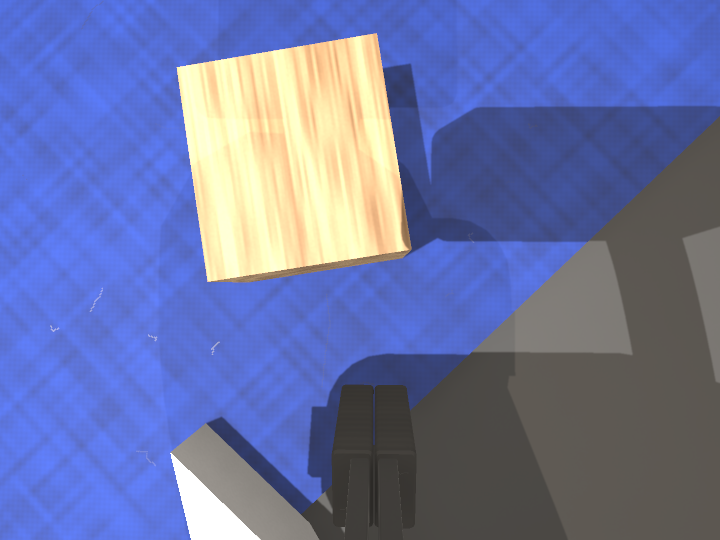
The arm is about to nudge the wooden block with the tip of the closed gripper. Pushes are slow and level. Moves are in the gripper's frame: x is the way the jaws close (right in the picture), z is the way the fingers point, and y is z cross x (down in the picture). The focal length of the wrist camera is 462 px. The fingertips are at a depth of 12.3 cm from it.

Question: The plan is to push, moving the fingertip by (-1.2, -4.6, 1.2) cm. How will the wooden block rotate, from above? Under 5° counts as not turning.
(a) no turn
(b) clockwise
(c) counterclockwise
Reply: a

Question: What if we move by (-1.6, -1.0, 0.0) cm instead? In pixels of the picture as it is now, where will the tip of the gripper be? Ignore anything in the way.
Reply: (312, 378)

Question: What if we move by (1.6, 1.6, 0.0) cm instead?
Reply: (432, 469)

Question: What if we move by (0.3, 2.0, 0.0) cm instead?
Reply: (386, 480)

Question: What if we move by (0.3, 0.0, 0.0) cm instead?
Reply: (386, 415)

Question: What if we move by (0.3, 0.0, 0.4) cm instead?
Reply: (385, 408)
